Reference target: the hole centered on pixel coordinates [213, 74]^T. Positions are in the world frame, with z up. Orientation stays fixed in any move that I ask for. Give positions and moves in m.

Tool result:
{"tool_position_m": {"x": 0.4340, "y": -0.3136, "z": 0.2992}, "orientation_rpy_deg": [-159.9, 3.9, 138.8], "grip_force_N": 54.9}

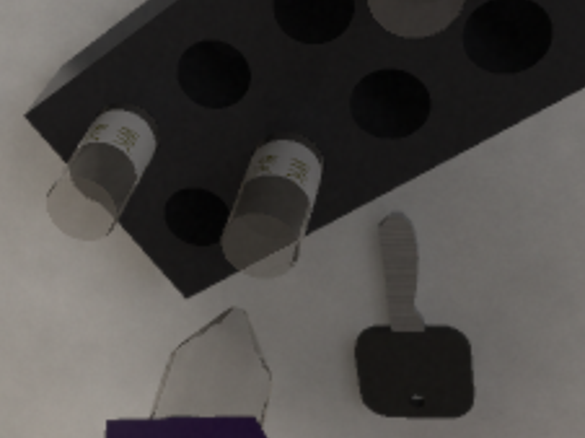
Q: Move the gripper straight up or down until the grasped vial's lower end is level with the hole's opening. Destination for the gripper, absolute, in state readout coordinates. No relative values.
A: {"x": 0.4340, "y": -0.3136, "z": 0.2237}

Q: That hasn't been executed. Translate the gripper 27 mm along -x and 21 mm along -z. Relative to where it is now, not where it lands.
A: {"x": -0.0270, "y": 0.0000, "z": -0.0210}
